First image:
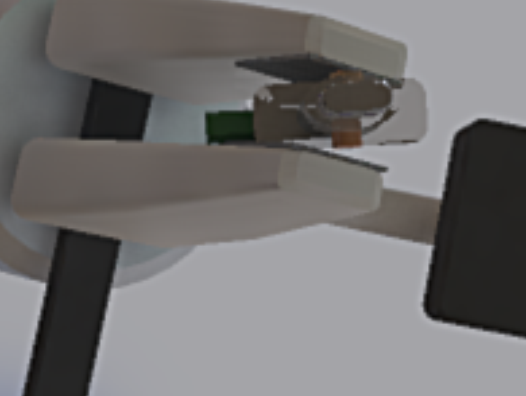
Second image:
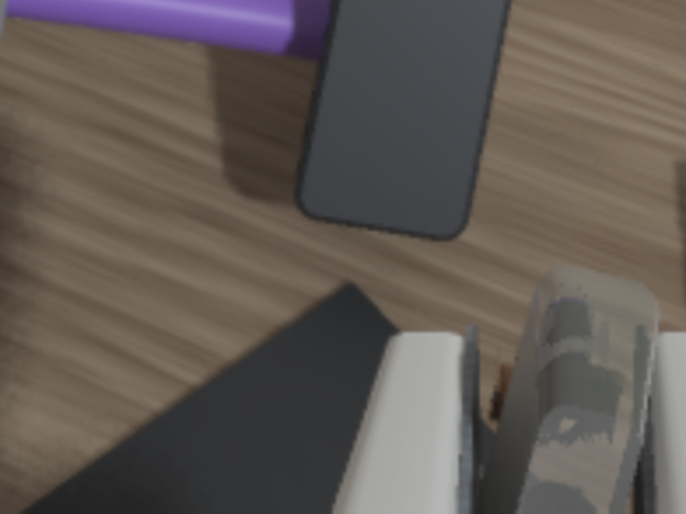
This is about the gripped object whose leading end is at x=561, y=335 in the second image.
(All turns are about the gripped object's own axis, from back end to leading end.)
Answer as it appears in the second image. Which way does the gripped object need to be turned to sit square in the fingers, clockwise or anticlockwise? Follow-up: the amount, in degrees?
Anticlockwise, 15°

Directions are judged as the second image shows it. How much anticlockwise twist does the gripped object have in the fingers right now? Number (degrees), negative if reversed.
-15

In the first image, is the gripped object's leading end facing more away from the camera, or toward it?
Toward

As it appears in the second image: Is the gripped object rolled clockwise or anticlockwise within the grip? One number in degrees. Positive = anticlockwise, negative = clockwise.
-15
